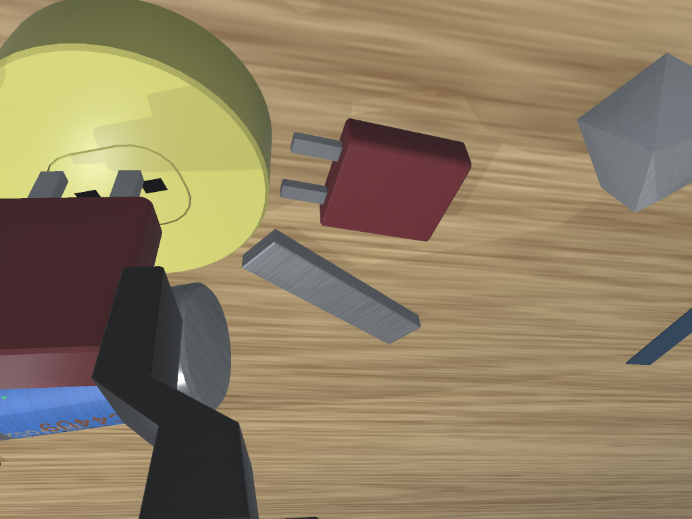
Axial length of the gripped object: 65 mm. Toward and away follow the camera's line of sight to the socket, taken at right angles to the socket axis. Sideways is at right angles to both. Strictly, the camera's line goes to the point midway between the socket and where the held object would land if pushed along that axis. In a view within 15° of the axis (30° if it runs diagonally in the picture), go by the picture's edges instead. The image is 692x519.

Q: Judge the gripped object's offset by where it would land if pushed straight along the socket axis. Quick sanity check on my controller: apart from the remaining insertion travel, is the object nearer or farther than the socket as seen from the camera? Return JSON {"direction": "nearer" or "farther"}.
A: {"direction": "nearer"}
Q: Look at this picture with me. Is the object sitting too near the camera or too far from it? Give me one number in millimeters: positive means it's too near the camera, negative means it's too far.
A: +9.1 mm
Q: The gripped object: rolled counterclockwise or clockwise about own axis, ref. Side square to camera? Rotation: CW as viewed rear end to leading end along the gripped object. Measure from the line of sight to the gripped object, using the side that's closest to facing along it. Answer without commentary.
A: Counterclockwise
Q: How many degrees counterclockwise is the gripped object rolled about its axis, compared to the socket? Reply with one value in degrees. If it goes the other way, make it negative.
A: -12
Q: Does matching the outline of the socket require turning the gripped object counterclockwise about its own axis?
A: Yes
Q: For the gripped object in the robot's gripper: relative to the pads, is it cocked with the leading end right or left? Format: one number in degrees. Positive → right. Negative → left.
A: 0
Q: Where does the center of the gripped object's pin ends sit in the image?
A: (93, 174)
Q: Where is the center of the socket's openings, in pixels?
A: (121, 191)
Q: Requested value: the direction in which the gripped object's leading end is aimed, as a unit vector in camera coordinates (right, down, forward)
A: [-0.07, -0.75, 0.65]
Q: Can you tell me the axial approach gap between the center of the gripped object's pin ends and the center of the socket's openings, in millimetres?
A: 6.5 mm
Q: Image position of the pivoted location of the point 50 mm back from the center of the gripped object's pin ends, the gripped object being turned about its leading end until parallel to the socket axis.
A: (37, 314)
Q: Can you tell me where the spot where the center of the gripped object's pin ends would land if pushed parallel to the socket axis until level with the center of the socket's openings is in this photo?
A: (99, 161)
